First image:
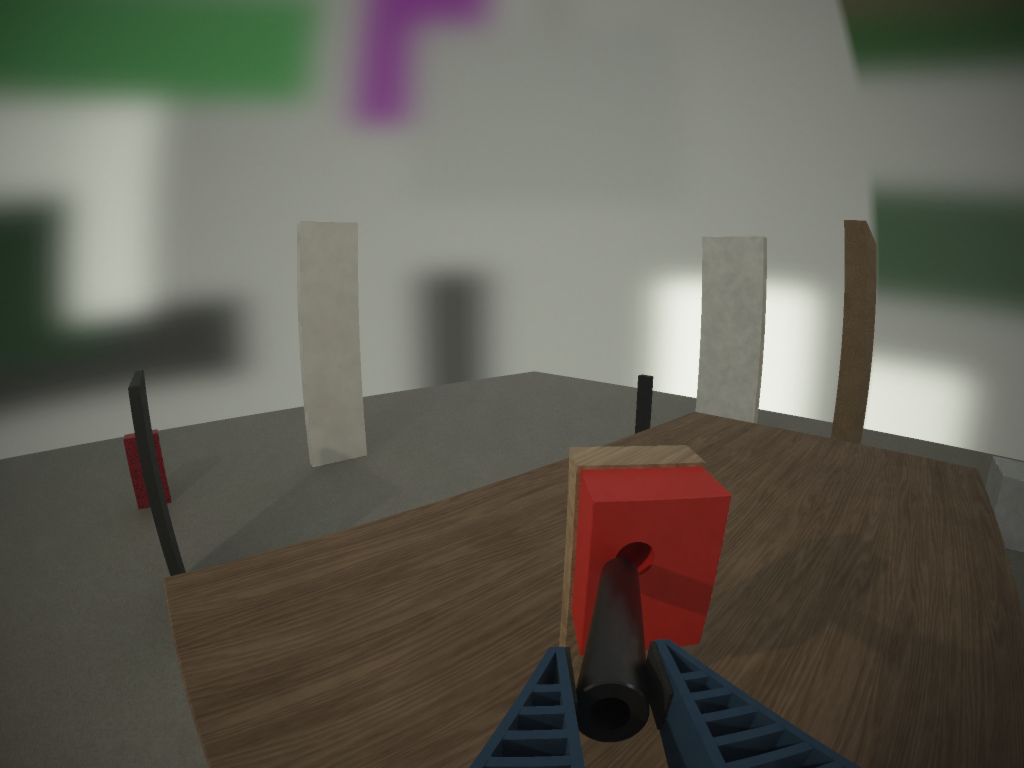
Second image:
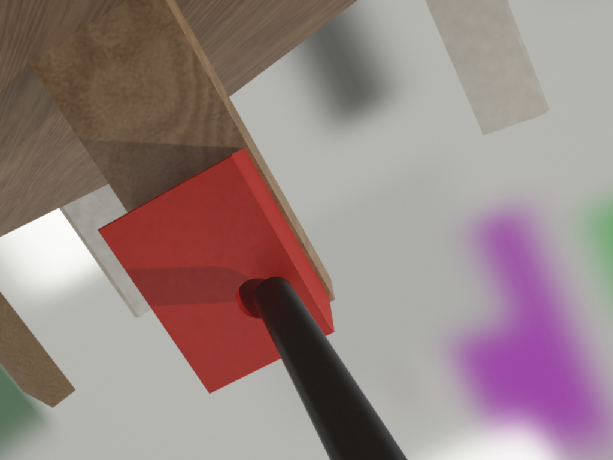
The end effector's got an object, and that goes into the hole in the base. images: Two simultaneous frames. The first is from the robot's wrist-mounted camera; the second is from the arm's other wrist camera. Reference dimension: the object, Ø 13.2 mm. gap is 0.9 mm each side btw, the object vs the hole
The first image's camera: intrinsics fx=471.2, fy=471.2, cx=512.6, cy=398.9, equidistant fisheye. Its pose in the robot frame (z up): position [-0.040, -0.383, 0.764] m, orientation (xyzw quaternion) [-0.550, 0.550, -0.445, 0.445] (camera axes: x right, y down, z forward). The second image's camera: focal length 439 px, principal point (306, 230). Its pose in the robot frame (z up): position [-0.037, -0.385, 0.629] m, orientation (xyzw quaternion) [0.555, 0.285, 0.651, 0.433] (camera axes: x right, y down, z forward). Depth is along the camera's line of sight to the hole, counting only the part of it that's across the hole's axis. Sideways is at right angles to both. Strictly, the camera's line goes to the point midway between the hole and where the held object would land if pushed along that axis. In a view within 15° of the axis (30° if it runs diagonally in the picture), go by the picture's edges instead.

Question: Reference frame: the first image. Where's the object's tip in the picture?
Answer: (619, 575)
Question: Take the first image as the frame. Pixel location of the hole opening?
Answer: (635, 559)
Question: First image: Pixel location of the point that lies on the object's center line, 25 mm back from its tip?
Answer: (618, 598)
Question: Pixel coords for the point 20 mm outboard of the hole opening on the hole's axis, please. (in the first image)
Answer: (648, 590)
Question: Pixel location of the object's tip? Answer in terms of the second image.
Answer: (273, 294)
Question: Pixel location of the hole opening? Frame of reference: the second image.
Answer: (258, 298)
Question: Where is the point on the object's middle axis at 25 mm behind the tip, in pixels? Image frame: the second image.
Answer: (299, 340)
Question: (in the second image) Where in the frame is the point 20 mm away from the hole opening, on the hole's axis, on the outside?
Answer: (251, 325)
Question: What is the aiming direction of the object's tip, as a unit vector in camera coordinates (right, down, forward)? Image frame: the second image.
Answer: [-0.35, -0.38, 0.86]
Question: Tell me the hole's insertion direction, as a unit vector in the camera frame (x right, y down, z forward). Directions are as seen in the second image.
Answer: [-0.01, -0.25, 0.97]
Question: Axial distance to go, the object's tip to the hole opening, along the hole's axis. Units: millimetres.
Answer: 8 mm
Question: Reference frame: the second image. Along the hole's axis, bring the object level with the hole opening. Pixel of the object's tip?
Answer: (274, 285)
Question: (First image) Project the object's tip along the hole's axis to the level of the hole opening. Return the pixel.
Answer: (615, 563)
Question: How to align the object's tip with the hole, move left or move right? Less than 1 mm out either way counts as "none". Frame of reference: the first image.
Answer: right
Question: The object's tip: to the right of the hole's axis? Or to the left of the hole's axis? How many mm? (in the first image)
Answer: 7 mm left
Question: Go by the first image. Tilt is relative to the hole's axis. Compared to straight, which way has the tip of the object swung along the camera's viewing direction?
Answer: Away from the camera
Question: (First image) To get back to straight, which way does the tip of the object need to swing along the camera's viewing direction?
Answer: Toward the camera
